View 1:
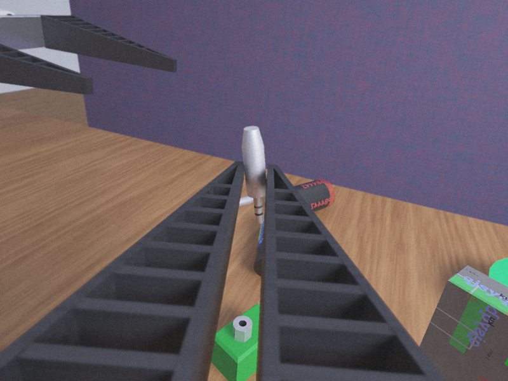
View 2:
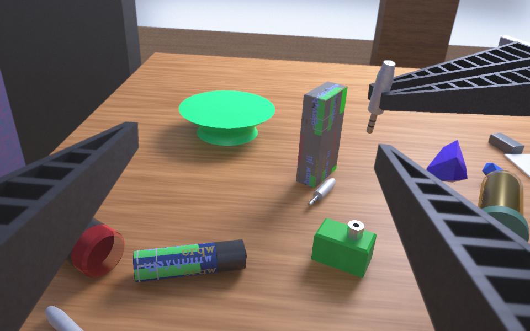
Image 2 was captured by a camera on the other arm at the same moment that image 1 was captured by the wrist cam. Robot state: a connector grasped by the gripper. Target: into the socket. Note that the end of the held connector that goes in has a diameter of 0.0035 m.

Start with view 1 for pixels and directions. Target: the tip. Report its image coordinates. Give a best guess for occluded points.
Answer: [259, 222]
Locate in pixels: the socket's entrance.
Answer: [242, 323]
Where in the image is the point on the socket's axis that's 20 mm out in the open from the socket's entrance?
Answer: [245, 293]
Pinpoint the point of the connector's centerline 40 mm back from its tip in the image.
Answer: [251, 131]
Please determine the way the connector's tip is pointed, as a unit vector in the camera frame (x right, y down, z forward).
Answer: [0.07, 0.89, 0.46]
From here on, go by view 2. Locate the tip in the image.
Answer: [369, 132]
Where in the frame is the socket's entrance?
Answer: [356, 225]
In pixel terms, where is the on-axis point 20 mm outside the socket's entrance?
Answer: [361, 198]
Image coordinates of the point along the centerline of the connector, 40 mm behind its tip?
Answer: [388, 65]
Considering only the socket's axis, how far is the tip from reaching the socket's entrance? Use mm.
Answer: 61.3 mm
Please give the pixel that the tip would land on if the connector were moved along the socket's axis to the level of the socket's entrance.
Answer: [353, 221]
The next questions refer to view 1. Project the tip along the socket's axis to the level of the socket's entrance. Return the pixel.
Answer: [250, 324]
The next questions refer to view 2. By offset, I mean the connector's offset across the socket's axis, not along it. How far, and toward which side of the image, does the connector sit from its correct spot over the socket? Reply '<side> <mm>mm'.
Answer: left 2.0mm
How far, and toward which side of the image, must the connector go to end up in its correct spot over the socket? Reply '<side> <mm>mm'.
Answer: right 2.0mm
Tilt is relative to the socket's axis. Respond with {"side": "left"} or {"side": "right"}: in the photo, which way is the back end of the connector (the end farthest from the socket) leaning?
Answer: {"side": "right"}
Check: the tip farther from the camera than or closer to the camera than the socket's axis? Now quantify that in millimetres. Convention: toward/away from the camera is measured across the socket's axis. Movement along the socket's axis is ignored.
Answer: Farther, 3.2 mm
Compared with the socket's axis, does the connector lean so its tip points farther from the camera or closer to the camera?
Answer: Farther
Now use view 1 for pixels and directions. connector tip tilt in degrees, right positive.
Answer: 8.9
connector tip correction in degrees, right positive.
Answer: -8.9
